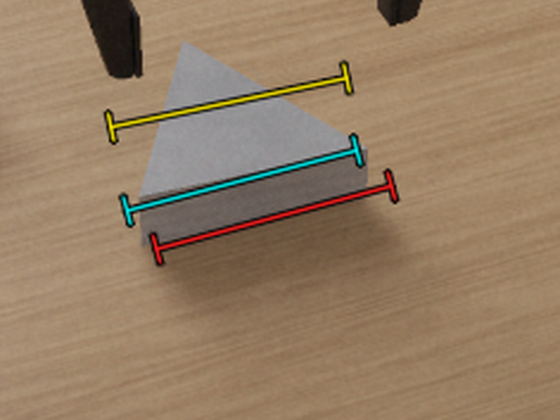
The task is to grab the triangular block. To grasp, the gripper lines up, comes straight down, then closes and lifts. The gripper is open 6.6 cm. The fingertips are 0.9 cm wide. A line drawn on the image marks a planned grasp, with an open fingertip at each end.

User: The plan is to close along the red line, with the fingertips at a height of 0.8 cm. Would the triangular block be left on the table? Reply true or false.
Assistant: true
